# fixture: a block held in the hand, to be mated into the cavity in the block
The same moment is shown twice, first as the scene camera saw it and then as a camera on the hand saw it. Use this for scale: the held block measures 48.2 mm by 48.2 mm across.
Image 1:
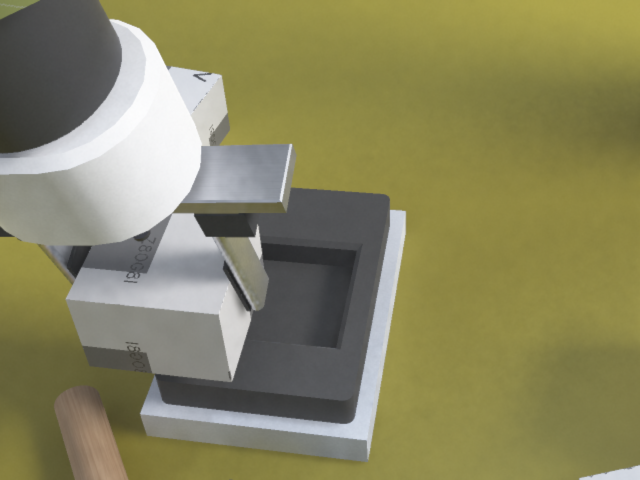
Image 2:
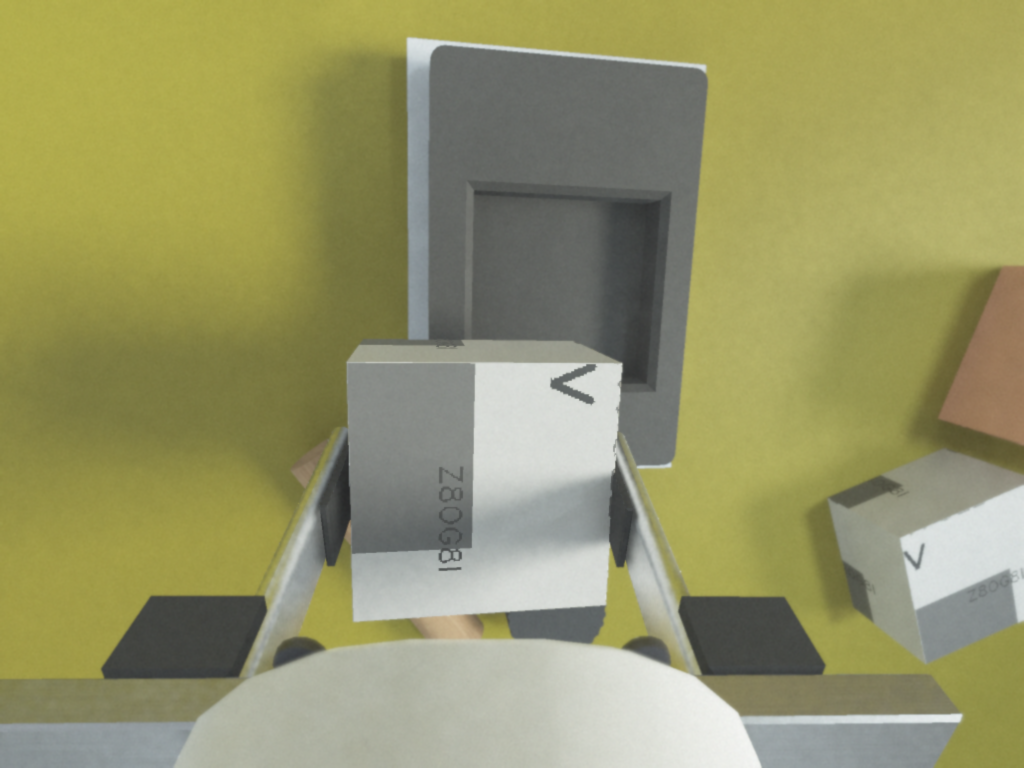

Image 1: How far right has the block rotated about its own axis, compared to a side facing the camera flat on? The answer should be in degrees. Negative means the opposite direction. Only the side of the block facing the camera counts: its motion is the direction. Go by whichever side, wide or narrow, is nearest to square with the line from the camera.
-26
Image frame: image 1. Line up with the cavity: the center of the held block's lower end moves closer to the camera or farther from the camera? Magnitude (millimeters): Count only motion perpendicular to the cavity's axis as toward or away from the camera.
farther, 22.4 mm
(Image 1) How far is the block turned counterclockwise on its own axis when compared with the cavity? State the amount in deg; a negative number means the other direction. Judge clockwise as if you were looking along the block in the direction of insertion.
0
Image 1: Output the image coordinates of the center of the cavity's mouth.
(281, 287)
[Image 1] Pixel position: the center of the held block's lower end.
(180, 318)
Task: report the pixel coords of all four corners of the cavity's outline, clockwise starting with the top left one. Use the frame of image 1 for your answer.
(233, 236), (356, 246), (335, 344), (200, 331)
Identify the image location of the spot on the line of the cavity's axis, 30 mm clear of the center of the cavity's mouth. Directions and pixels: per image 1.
(274, 229)
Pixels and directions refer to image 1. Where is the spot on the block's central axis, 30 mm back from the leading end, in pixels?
(165, 256)
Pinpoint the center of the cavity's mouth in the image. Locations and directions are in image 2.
(567, 292)
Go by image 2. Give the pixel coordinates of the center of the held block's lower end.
(470, 441)
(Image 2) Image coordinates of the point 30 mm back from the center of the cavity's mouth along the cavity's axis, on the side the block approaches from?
(601, 298)
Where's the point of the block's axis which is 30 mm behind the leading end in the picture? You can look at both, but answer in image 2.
(484, 488)
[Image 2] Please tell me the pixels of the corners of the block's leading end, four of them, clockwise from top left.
(363, 338), (574, 341), (564, 531), (367, 540)
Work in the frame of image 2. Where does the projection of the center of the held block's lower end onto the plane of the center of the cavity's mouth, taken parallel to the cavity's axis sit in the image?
(464, 421)
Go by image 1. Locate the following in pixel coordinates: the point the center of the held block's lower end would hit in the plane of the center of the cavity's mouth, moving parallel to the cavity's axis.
(189, 352)
